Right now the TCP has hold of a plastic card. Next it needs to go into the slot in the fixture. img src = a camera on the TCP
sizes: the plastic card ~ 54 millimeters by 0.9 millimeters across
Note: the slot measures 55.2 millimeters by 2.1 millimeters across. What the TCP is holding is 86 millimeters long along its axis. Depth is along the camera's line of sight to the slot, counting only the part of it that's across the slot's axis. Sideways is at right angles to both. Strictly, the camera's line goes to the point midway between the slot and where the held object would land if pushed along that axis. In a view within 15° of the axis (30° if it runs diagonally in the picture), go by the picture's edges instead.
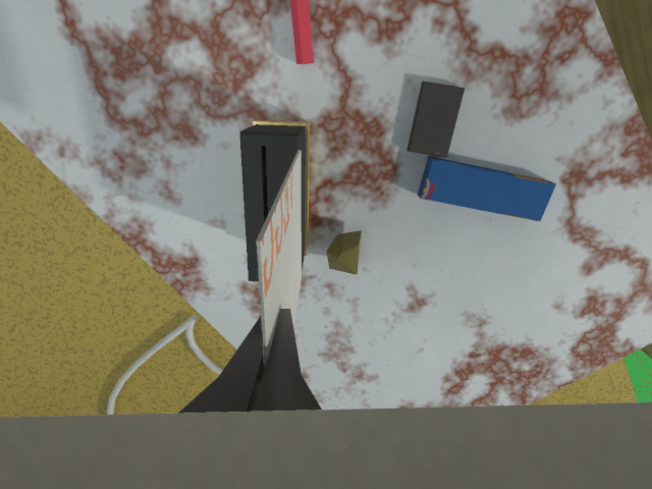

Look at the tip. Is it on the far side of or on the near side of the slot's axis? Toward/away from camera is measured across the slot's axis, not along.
Near side
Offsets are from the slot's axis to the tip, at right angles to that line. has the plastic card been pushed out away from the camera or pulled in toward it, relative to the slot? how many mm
pulled in toward the camera, 11 mm
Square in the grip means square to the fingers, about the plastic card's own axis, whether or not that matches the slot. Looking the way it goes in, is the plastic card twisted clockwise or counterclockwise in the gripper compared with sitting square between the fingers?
It's twisted clockwise in the gripper.
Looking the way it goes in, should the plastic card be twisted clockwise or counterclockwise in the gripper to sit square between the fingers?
It should be twisted counterclockwise in the gripper.
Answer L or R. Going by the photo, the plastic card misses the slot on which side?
R
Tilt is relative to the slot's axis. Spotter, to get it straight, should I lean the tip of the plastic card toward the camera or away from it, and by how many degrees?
Away from the camera, 2°
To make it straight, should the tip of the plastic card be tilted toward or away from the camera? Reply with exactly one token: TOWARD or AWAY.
AWAY
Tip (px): (300, 218)
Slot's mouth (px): (265, 205)
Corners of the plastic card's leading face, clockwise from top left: (298, 153), (300, 153), (301, 275), (299, 275)
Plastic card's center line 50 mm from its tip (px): (286, 279)
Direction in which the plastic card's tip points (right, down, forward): [0.00, -0.42, 0.91]
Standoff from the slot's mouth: 29 mm
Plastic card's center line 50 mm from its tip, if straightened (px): (286, 274)
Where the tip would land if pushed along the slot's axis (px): (304, 199)
